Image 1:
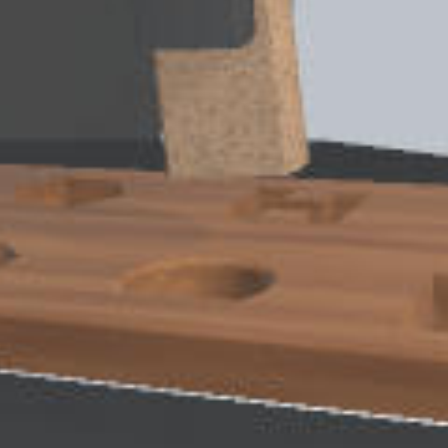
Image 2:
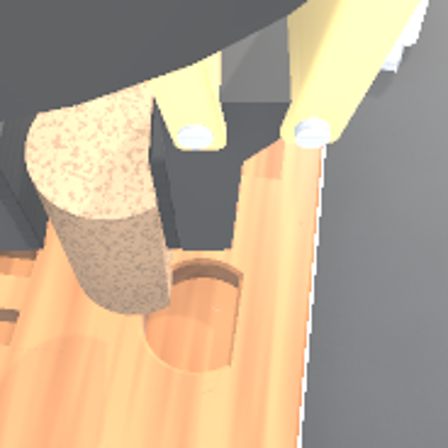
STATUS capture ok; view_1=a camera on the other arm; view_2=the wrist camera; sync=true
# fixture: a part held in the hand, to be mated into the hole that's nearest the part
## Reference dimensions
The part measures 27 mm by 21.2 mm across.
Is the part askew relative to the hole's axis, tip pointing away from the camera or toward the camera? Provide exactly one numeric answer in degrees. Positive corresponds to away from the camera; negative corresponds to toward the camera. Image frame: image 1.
+2

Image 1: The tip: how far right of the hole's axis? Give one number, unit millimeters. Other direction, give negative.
+9.3

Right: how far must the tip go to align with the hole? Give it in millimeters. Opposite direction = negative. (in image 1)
-9.3

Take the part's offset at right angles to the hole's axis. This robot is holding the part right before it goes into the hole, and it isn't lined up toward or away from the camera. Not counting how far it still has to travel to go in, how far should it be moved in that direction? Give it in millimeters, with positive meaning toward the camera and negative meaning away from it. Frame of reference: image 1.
+10.7 mm

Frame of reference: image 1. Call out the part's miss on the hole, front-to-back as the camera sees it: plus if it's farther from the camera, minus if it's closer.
+10.7 mm

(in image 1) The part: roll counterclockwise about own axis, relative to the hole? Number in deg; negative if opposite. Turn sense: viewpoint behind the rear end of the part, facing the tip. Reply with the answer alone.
+8
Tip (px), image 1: (237, 165)
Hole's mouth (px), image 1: (194, 280)
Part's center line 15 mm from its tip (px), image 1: (228, 87)
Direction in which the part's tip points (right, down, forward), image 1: [0.12, 0.99, 0.09]
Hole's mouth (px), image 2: (199, 314)
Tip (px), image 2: (136, 256)
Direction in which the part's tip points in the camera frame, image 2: [-0.05, 0.44, 0.90]
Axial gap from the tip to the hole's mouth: 18.6 mm
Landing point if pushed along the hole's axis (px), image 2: (147, 291)
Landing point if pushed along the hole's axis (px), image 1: (243, 261)

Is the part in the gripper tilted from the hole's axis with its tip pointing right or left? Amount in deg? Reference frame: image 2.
2° left
